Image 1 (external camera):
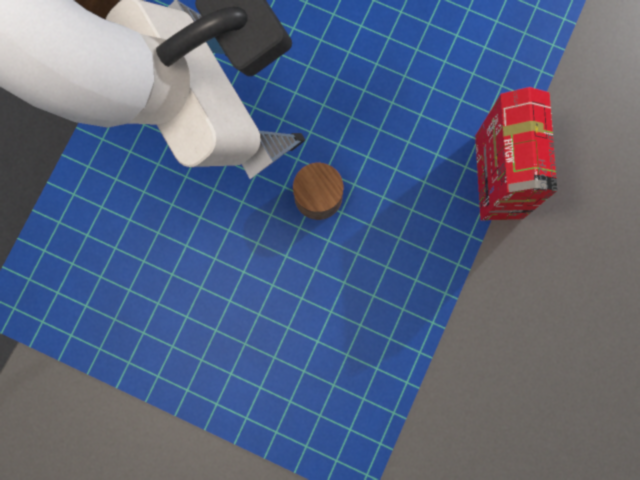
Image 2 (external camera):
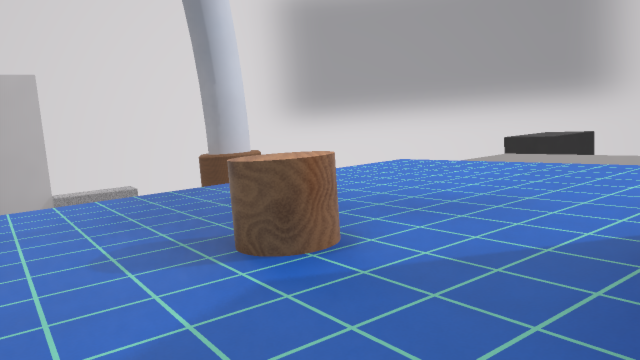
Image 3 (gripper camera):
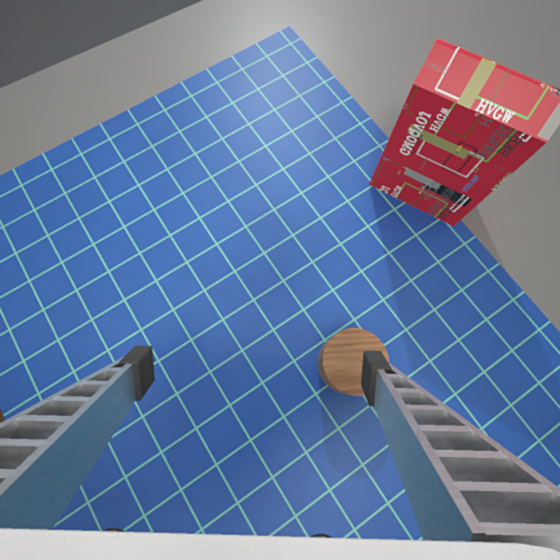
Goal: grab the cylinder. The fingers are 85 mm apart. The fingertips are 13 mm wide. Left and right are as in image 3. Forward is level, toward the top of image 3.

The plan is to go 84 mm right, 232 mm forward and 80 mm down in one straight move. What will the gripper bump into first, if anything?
The carton
